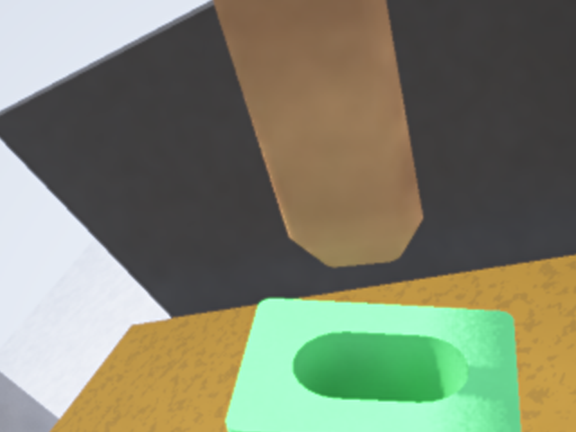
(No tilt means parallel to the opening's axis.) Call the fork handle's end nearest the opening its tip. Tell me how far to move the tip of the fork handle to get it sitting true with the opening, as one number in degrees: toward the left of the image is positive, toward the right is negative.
10°
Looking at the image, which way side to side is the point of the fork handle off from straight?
Right
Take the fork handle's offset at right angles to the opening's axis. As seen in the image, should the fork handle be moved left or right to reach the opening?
Right
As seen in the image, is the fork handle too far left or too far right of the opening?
Too far left
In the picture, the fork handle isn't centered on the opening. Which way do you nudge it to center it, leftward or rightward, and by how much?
Rightward, 1.8 mm
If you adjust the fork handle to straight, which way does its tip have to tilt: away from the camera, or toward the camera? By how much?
Away from the camera, 2 degrees
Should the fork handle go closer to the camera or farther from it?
Closer
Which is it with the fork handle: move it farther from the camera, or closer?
Move it closer to the camera, 0.7 mm.
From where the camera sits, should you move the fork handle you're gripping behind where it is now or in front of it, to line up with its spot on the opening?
In front
